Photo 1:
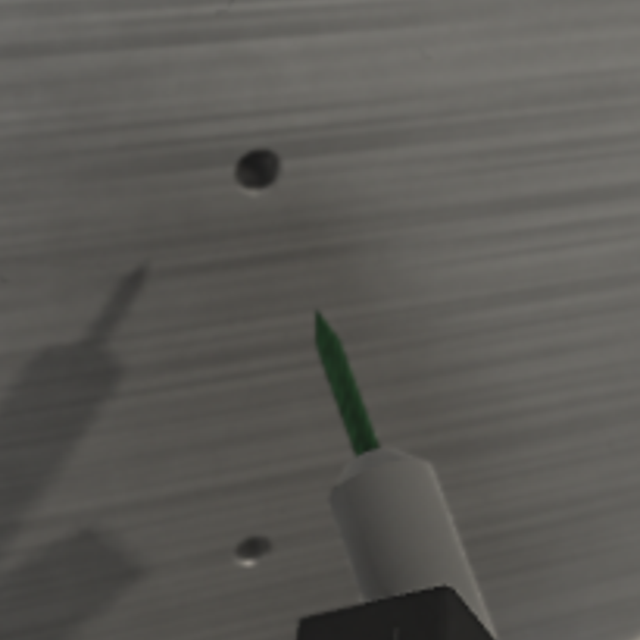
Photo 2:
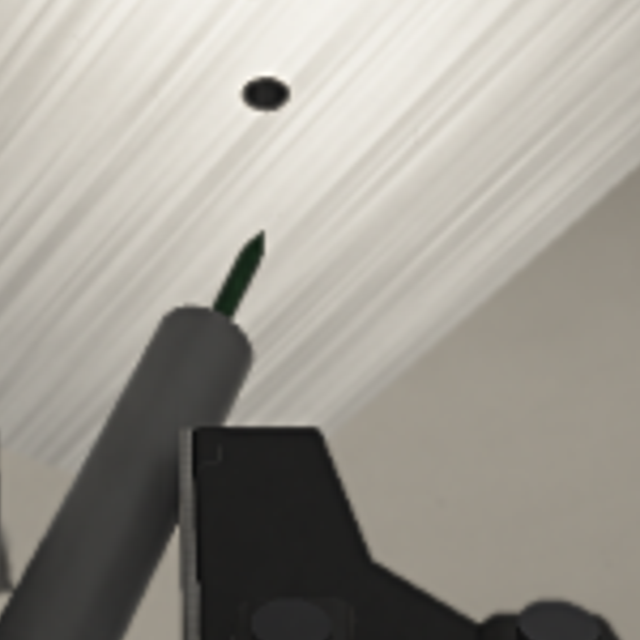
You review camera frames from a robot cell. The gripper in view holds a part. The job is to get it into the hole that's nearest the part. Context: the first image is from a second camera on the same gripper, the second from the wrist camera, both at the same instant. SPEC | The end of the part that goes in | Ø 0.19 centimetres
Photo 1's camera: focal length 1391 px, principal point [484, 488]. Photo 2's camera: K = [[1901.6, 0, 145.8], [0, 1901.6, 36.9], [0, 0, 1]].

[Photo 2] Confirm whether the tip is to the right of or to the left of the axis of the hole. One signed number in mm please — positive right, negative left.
-1
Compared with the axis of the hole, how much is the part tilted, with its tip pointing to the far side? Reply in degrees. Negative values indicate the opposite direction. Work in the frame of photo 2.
10
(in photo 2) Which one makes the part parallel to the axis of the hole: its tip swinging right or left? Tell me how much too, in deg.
19° left
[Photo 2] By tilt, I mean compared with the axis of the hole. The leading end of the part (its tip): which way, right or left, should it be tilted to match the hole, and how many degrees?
Left, 19°
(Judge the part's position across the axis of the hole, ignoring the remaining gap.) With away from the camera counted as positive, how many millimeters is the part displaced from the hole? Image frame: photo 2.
-1 mm
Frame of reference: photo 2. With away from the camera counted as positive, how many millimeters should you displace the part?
1 mm
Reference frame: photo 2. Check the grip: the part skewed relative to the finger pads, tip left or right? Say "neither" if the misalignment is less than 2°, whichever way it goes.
right
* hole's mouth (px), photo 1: [258, 172]
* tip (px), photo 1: [316, 311]
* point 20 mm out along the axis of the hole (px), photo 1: [335, 326]
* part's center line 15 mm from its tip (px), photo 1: [381, 490]
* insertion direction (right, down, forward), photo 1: [-0.38, -0.70, 0.61]
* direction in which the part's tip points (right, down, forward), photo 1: [-0.35, -0.89, 0.30]
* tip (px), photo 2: [263, 231]
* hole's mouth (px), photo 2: [265, 94]
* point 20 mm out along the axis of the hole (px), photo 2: [270, 266]
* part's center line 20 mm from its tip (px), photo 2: [180, 393]
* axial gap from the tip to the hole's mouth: 17 mm
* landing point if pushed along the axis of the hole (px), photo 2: [259, 87]
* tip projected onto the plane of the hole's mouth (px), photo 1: [253, 182]
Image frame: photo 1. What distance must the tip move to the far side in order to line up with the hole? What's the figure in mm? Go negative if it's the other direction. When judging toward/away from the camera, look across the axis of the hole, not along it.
-1
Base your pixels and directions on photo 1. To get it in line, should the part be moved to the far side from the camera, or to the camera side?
To the camera side, 1 mm.
